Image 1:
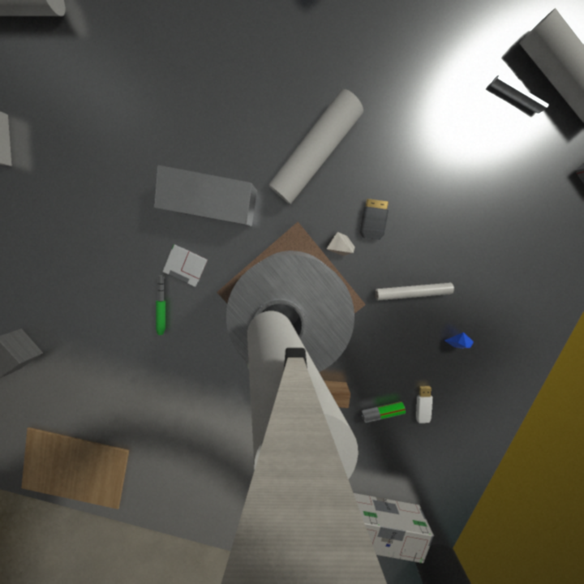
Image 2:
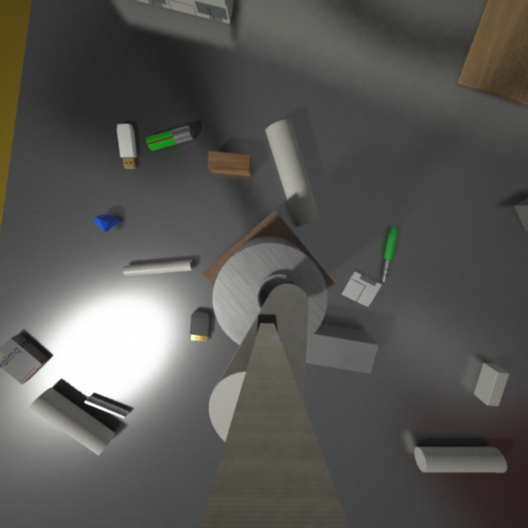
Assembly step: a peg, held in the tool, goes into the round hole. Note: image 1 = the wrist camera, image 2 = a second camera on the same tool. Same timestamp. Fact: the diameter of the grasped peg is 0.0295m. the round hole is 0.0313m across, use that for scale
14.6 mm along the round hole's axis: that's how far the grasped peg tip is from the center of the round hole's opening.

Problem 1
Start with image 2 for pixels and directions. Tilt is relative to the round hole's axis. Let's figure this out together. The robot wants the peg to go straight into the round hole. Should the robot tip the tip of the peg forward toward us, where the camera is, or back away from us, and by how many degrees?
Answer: Forward toward us, 3 degrees.

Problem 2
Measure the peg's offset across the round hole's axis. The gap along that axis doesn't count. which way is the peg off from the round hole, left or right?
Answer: right

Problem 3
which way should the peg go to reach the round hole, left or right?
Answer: left

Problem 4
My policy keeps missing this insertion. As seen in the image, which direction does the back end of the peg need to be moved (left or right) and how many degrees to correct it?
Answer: Right, 10 degrees

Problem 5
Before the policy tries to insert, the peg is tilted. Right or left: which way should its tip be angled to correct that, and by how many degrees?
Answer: Left, 10 degrees
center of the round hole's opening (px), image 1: (279, 326)
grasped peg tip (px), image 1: (270, 333)
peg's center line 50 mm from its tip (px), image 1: (280, 366)
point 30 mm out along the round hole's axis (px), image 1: (277, 340)
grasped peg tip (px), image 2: (288, 303)
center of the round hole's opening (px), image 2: (279, 297)
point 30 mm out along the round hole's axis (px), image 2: (282, 311)
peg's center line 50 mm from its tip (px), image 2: (279, 332)
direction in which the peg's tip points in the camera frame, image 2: [0.17, -0.19, 0.97]
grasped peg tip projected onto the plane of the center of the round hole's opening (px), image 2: (286, 297)
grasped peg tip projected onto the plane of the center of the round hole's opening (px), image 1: (272, 326)

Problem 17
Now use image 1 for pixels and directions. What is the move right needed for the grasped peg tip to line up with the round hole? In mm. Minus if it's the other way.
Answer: 5.0
